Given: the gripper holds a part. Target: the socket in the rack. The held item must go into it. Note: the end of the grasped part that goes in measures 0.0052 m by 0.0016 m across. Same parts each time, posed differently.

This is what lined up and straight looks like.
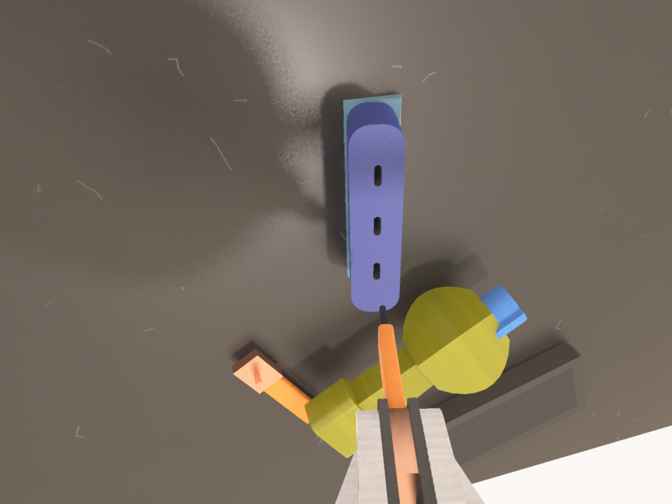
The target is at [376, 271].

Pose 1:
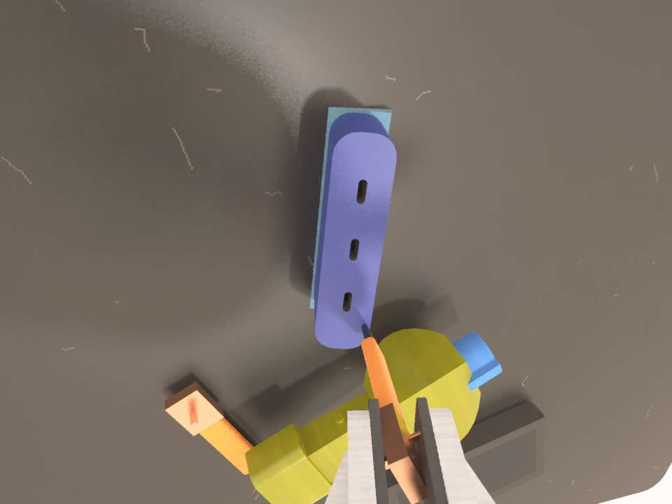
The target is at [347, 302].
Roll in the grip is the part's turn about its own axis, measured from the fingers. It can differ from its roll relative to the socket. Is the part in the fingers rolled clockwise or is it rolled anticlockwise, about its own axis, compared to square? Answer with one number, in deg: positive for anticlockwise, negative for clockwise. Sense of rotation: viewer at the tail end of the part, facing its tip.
24
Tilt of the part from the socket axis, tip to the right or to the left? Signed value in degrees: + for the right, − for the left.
-3
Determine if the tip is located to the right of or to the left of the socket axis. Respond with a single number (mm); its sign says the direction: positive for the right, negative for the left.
3.7
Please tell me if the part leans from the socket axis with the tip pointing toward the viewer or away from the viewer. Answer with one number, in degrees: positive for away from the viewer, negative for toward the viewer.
5
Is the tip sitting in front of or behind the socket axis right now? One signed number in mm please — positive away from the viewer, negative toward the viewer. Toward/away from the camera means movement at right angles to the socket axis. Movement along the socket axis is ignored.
9.2
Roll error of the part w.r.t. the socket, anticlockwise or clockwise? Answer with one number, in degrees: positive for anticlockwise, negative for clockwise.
31

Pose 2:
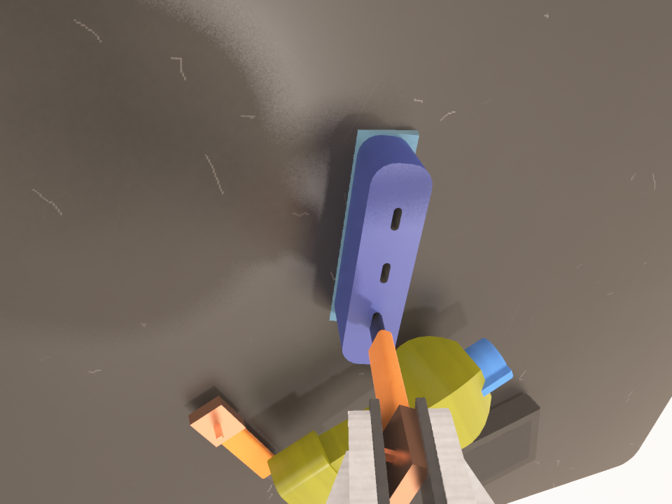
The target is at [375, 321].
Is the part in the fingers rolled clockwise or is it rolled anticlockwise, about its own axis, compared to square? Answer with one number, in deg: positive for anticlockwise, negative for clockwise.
-24
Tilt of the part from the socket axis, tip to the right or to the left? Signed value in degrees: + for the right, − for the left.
3
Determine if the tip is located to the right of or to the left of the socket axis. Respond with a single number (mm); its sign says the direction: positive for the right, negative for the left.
0.0
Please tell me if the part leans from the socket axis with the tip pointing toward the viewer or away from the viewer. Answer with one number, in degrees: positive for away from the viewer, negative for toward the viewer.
4
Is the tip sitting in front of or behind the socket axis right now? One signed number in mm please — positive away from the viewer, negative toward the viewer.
0.0
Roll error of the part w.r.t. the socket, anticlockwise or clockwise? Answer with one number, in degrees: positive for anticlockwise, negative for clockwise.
-15

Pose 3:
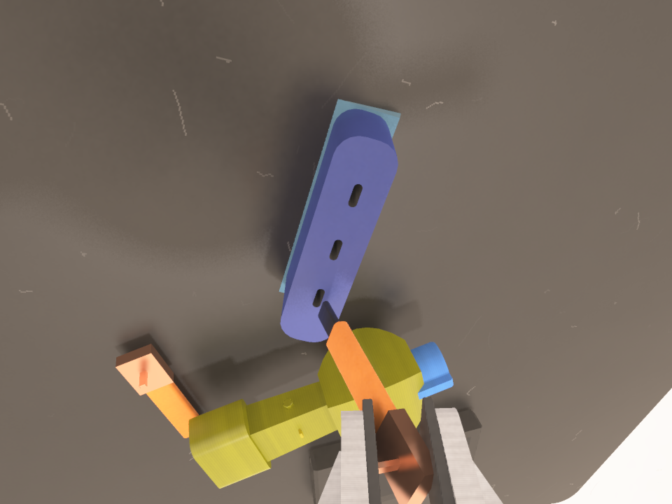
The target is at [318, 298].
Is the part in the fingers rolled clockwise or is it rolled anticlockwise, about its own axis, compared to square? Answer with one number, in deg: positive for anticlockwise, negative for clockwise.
-21
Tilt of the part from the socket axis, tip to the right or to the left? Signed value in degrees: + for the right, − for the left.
-22
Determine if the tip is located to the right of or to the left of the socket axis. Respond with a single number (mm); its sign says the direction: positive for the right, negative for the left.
1.1
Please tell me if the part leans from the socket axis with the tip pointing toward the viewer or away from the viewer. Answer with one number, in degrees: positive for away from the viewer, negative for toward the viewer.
-6
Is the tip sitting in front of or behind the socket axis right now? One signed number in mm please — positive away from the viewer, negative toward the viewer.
1.1
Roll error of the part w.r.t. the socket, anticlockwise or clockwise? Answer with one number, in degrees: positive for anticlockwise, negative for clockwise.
-1

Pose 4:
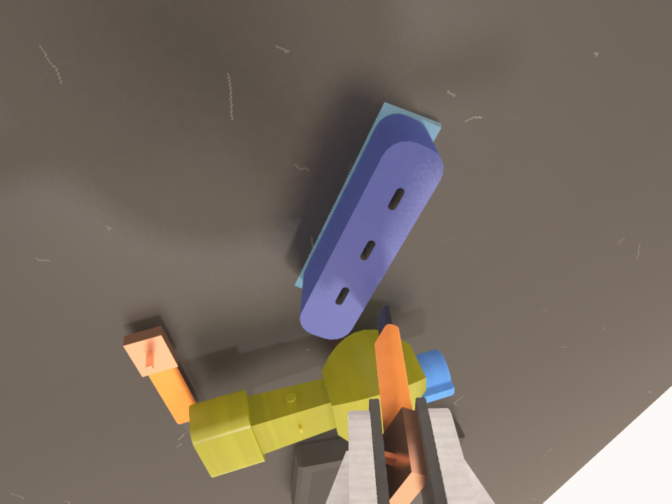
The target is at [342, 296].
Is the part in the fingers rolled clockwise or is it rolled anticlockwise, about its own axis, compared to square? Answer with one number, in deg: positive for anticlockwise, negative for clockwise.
-25
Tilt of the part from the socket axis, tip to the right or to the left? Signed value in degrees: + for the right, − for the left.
0
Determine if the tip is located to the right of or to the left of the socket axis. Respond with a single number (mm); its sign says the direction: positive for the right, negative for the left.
9.5
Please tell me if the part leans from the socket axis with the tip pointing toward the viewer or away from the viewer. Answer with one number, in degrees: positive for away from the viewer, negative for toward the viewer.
0
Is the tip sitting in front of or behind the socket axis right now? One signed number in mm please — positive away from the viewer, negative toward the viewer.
5.3
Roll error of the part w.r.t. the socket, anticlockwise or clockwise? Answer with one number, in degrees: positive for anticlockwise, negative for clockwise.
1

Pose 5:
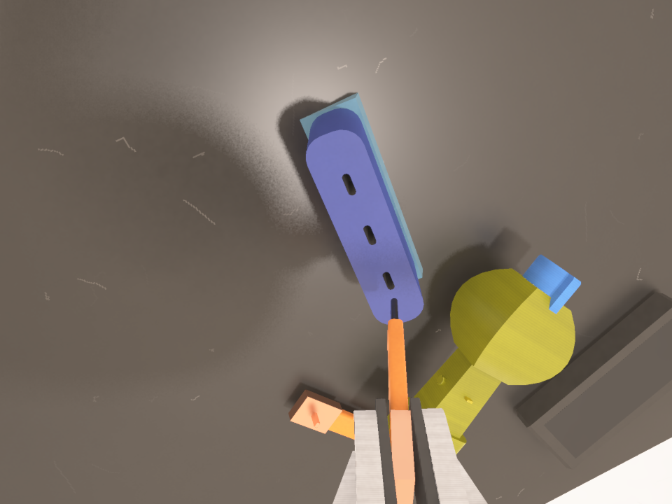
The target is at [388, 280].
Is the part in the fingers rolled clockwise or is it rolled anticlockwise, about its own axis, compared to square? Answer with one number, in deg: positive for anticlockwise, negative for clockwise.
0
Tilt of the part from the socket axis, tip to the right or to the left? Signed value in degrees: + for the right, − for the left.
4
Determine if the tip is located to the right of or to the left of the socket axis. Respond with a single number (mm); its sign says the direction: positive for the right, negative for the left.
0.4
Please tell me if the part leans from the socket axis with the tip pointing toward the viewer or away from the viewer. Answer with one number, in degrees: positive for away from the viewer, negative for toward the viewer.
-6
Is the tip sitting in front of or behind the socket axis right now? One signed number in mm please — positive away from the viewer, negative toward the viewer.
1.5
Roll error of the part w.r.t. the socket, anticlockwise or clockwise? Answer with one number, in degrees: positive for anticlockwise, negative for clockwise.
-20

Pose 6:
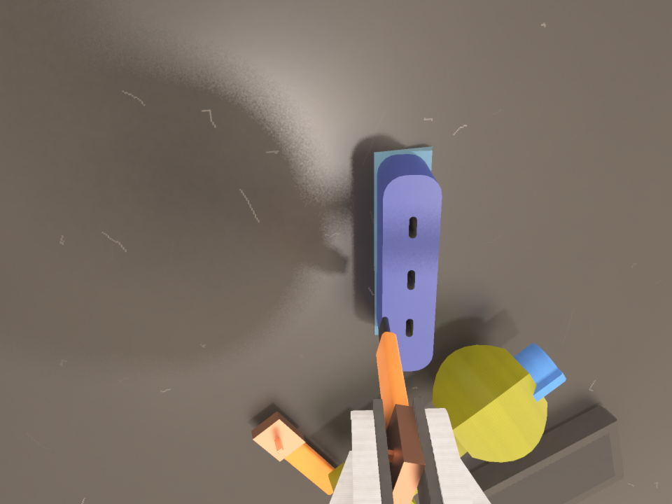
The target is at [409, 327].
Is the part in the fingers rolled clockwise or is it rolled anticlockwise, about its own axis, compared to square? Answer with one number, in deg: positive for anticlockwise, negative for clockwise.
-14
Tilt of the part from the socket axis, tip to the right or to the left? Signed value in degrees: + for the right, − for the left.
0
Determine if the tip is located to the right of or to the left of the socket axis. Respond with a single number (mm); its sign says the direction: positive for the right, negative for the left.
-6.3
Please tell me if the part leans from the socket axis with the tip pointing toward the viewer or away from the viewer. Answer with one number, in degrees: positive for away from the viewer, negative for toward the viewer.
0
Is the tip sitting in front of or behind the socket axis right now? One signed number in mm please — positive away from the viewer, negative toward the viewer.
-5.8
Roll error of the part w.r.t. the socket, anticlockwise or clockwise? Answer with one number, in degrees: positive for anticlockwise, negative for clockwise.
-14
